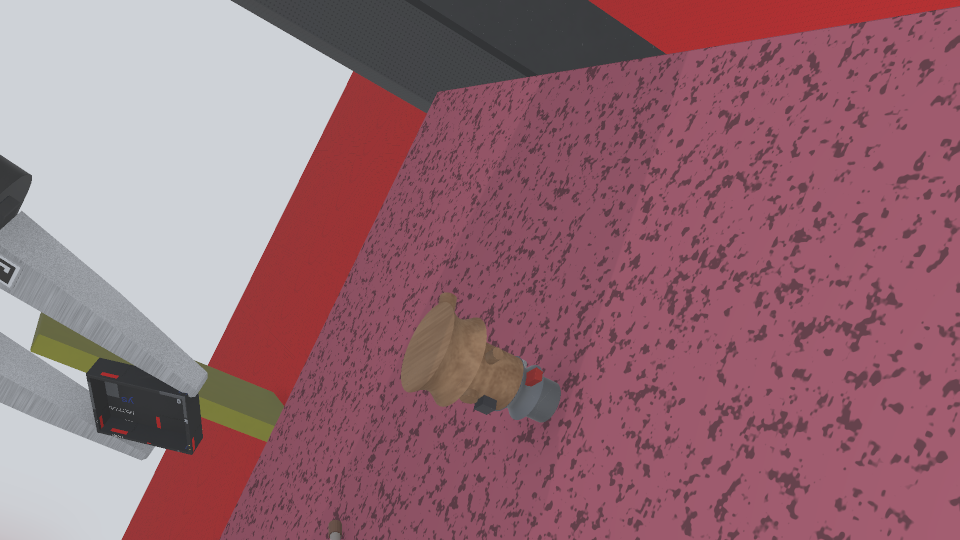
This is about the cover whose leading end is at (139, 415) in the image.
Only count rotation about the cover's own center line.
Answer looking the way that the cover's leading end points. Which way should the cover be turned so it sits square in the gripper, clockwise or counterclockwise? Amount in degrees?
counterclockwise, 30°
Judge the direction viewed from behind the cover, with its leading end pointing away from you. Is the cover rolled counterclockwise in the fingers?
no
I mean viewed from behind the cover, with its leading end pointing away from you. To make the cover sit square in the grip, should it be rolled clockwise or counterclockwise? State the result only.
counterclockwise
